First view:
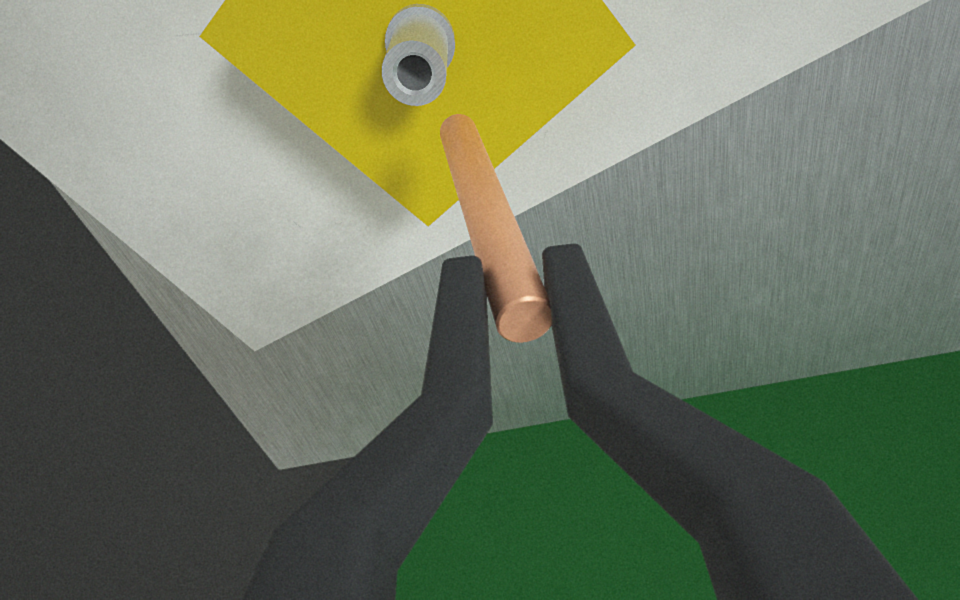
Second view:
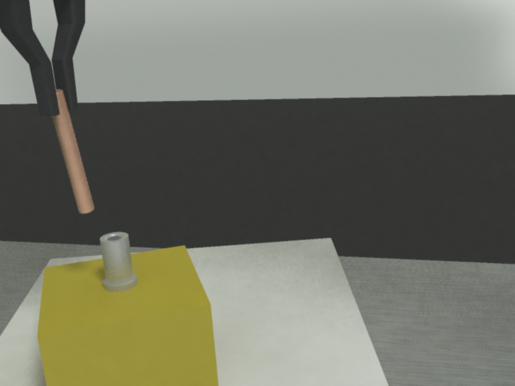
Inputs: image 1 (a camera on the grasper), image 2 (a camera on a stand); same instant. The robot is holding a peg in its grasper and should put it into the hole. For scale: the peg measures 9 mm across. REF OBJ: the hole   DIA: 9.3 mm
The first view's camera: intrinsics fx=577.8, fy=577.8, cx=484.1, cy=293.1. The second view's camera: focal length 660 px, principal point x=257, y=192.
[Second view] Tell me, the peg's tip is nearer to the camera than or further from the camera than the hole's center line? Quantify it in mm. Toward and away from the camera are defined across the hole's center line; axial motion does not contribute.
3.1 mm nearer
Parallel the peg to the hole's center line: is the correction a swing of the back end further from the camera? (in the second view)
Yes
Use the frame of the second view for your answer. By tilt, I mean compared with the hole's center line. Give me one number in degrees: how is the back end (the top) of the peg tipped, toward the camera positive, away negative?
+6°
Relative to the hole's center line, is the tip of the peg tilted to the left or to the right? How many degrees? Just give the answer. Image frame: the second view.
6° right
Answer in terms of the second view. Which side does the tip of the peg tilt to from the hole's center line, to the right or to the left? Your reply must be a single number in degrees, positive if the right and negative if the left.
6
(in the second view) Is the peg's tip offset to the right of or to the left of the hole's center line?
Left
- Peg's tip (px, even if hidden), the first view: x=457, y=131
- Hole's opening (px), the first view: x=414, y=74
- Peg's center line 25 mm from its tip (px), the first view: x=474, y=178
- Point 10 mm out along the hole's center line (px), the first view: x=411, y=87
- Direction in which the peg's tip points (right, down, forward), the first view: [-0.18, -0.61, 0.77]
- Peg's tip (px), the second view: x=86, y=210
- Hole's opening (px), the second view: x=114, y=237
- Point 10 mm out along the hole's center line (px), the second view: x=111, y=221
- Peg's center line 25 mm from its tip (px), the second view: x=76, y=171
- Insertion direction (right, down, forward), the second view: [0.07, 0.95, 0.31]
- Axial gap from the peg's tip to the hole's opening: 20.2 mm
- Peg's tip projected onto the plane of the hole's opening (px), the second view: x=91, y=242
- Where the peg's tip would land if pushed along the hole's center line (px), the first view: x=458, y=101
